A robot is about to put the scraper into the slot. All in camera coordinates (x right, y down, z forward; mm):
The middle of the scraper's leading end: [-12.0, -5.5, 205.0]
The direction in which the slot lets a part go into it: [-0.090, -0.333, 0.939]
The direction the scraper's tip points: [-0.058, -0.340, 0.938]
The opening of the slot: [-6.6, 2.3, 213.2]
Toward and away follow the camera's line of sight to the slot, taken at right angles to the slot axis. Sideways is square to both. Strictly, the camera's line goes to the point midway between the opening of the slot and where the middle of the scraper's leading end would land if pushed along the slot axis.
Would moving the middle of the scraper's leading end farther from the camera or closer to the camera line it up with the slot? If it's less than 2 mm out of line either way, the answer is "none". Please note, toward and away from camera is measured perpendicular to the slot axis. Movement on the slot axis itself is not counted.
Farther
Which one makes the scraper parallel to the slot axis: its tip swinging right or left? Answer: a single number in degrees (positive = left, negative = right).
2
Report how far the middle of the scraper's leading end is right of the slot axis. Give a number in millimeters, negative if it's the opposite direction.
-5
